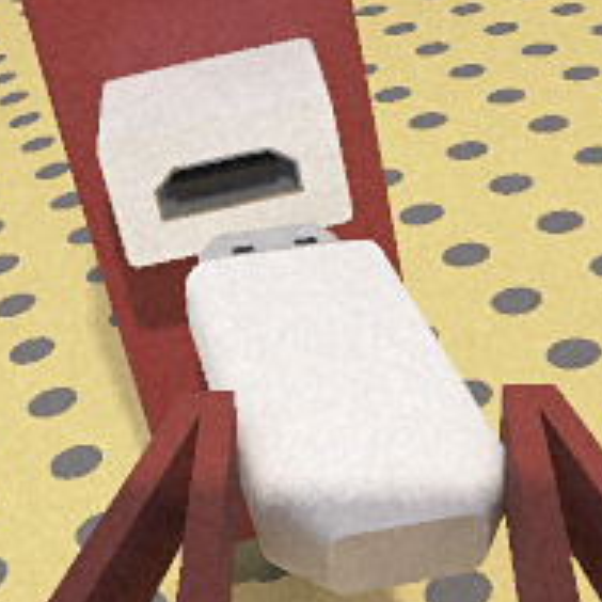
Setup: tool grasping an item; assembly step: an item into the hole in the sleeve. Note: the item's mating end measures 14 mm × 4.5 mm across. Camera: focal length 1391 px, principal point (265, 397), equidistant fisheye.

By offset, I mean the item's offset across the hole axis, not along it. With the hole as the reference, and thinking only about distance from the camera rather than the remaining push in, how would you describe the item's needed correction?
Closer to the camera
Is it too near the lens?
No
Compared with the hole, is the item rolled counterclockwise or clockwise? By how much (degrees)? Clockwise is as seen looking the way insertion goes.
Clockwise, 9 degrees
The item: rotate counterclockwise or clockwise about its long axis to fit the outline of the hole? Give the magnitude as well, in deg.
Counterclockwise, 9 degrees
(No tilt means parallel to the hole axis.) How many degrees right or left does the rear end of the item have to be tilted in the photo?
7° left.
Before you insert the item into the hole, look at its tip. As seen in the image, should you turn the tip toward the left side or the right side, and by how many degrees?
The right side, 7 degrees
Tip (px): (267, 247)
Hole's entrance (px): (227, 182)
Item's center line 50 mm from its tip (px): (408, 553)
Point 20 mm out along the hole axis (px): (237, 271)
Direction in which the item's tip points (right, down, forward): [-0.20, -0.52, 0.83]
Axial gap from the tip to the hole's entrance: 9.9 mm
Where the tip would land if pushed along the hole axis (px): (260, 204)
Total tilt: 7 degrees
